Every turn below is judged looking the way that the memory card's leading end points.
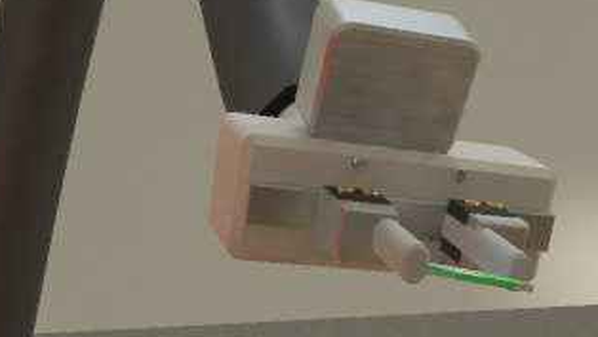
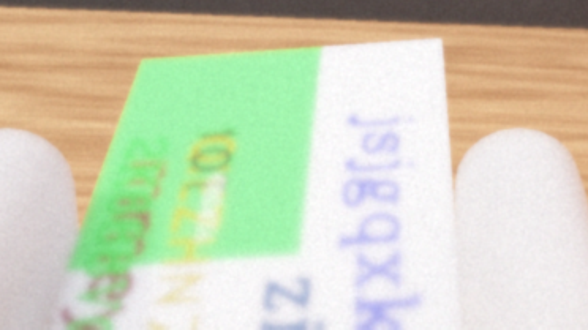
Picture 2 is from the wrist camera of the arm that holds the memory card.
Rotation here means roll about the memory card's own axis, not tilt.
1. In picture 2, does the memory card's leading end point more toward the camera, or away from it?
Away

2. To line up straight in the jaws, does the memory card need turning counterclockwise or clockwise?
Clockwise
